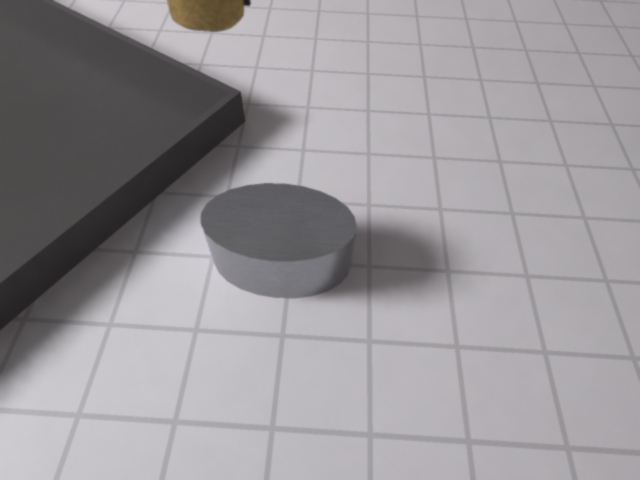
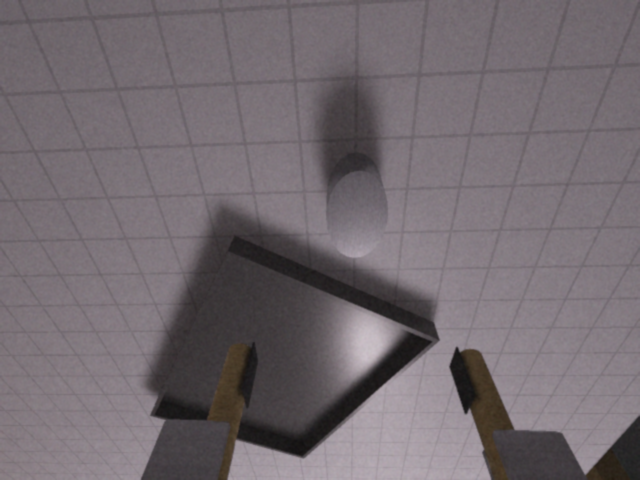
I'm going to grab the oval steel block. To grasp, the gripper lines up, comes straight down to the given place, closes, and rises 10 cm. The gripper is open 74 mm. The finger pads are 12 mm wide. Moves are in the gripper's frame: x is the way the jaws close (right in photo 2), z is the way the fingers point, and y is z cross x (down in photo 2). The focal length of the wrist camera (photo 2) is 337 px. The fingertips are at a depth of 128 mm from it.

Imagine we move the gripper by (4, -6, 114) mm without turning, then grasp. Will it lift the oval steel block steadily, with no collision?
Yes.
